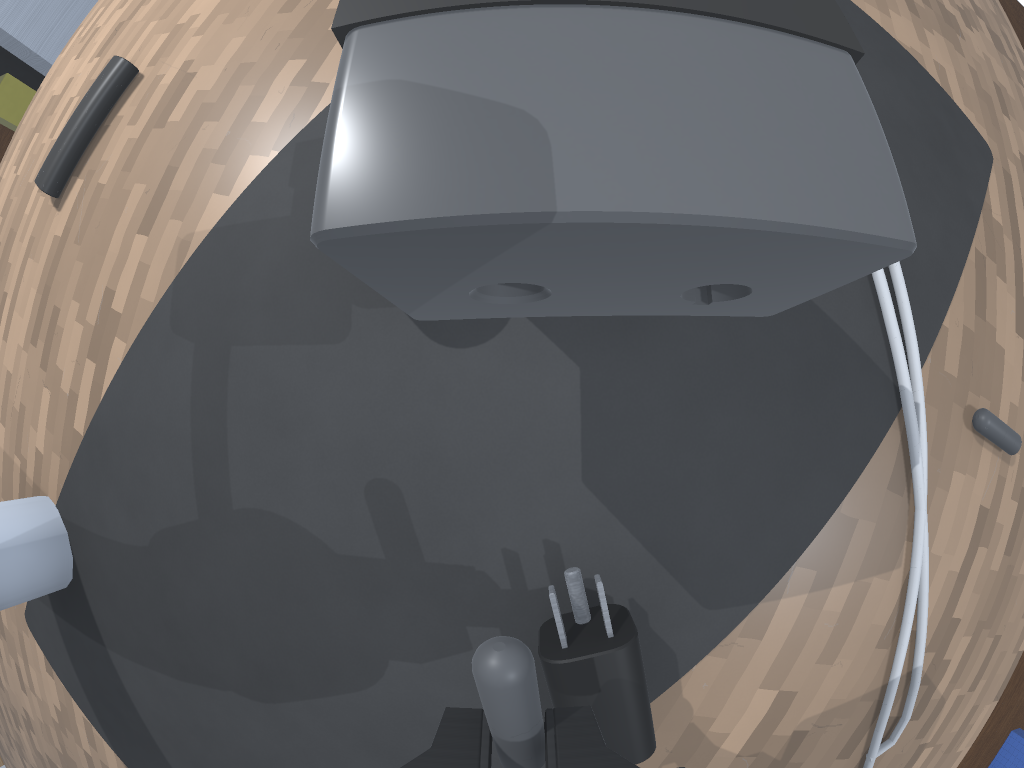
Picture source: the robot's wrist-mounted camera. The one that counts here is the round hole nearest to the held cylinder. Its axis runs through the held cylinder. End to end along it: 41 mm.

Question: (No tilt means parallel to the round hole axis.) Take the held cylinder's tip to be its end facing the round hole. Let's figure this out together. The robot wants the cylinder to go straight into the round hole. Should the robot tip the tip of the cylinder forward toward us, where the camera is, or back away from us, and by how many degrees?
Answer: Back away from us, 19 degrees.

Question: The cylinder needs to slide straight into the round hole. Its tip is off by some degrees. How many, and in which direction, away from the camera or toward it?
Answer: 19 degrees, toward the camera.

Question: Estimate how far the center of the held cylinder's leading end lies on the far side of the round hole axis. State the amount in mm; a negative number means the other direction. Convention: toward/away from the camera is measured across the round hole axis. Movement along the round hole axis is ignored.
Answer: -1.2

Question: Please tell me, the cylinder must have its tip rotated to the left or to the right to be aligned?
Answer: To the right.
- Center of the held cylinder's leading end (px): x=499, y=646
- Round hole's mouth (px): x=510, y=294
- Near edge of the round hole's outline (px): x=510, y=284
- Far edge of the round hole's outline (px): x=509, y=302
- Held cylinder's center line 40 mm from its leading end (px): x=522, y=752
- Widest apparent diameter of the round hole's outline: 70 px
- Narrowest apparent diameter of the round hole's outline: 18 px
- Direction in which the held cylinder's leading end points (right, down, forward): [-0.12, -0.96, -0.26]
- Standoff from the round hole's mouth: 56.9 mm
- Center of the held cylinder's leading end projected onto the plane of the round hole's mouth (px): x=493, y=292
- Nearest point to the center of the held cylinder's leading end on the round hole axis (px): x=515, y=642
